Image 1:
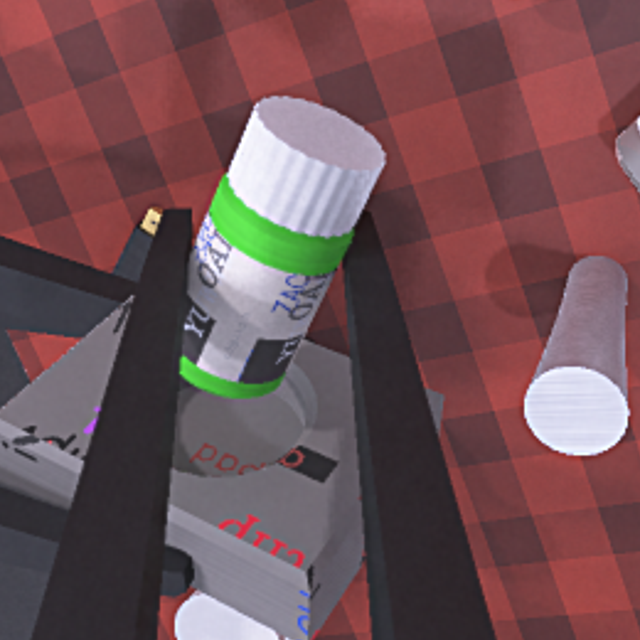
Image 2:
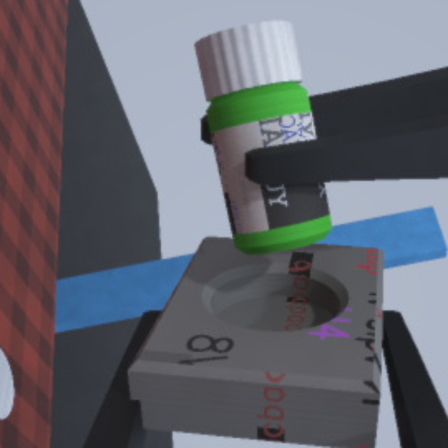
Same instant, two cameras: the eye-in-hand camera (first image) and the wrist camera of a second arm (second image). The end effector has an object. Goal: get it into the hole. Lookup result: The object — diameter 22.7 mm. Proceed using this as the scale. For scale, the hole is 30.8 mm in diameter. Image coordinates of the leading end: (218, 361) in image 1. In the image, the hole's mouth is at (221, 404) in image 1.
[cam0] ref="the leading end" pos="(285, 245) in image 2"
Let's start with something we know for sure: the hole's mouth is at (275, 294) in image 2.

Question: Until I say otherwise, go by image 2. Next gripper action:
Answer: Tilt the object's rear end 12 degrees to the right and 17 degrees nearer to the camera, pivoting on its leading end. Then guide it straight in.
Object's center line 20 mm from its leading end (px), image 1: (259, 269)
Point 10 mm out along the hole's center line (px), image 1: (220, 362)
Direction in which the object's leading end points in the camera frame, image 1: [-0.36, 0.81, 0.45]
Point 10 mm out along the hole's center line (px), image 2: (276, 255)
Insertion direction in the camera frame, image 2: [-0.01, 0.87, 0.49]
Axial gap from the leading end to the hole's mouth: 12.3 mm
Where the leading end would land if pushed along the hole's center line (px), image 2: (284, 293)
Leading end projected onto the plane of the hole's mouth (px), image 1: (219, 412)
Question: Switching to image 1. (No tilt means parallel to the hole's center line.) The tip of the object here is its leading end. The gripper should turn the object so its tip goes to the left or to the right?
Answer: So the tip goes to the right.
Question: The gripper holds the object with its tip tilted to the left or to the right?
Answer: The tip is tilted to the left.
